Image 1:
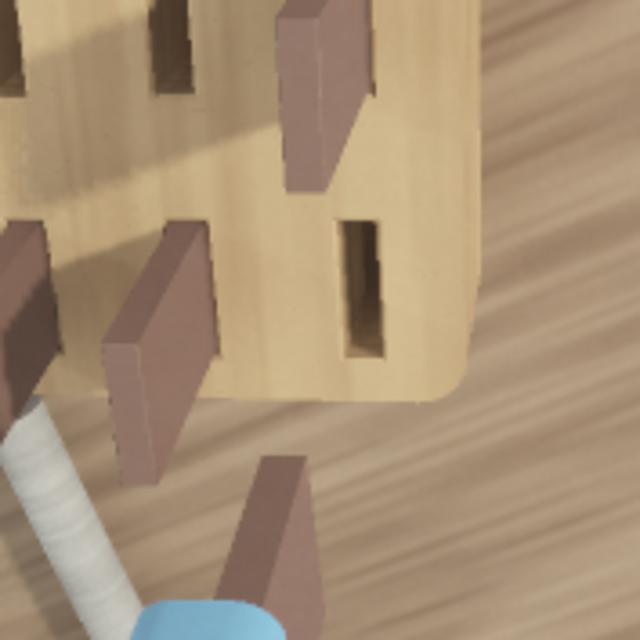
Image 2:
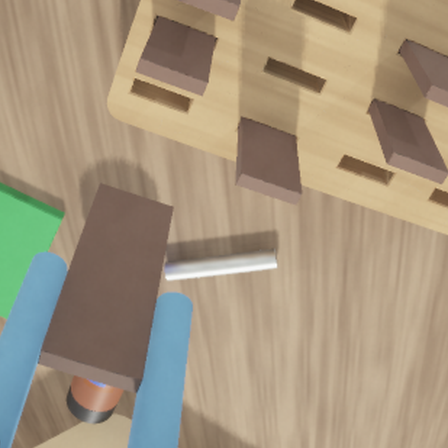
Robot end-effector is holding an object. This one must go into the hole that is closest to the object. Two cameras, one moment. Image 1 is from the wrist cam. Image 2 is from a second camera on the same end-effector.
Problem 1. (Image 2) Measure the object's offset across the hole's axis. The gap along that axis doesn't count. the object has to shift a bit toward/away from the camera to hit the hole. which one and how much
toward, 1 mm

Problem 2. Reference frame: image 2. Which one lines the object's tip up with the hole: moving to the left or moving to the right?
left

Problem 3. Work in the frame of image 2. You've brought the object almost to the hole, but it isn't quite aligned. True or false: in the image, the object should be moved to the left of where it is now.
True

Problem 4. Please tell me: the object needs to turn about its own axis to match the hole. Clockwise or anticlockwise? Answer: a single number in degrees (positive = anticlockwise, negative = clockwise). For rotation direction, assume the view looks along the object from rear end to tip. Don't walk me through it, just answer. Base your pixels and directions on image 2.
-1.4
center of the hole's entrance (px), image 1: (359, 292)
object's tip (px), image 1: (294, 535)
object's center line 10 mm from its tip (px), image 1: (278, 596)
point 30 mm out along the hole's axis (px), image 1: (325, 408)
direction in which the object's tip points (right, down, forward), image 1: [0.01, -0.48, 0.88]
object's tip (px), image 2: (134, 201)
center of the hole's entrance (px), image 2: (161, 95)
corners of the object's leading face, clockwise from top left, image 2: (100, 182), (173, 206), (168, 219), (96, 196)
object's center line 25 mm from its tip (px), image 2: (116, 266)
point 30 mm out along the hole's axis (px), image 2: (147, 141)
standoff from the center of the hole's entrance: 58 mm
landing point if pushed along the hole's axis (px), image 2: (163, 100)
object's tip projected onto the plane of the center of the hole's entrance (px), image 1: (367, 283)
